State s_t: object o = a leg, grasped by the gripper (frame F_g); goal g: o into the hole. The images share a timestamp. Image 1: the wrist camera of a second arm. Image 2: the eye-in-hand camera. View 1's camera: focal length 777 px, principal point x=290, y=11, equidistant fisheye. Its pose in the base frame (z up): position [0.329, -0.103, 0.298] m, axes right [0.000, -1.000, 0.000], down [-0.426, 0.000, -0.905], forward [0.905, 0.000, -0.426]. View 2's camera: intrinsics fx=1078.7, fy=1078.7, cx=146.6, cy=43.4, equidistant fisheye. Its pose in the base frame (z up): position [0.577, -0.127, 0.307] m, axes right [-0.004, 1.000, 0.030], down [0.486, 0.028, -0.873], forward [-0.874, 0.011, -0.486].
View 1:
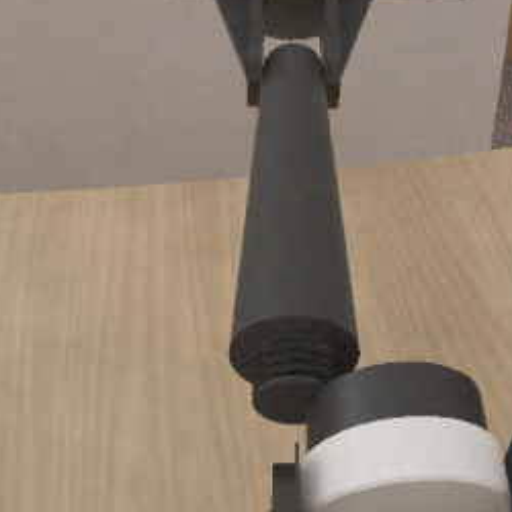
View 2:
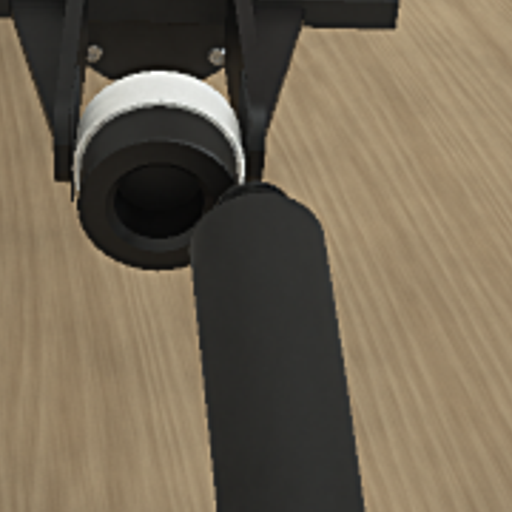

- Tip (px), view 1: x=294, y=404
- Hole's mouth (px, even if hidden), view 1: x=394, y=410
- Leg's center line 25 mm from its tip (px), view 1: x=294, y=304
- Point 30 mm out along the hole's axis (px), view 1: x=380, y=292
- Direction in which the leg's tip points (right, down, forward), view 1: [0.00, 0.46, -0.89]
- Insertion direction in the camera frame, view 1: [0.00, 0.46, -0.89]
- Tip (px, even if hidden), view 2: x=252, y=212
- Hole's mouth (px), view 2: x=159, y=208
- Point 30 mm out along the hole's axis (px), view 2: x=160, y=311
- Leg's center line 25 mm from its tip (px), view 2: x=264, y=297
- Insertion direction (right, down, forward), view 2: [0.00, -0.46, 0.89]
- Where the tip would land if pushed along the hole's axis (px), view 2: x=252, y=207
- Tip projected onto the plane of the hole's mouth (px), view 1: x=294, y=411
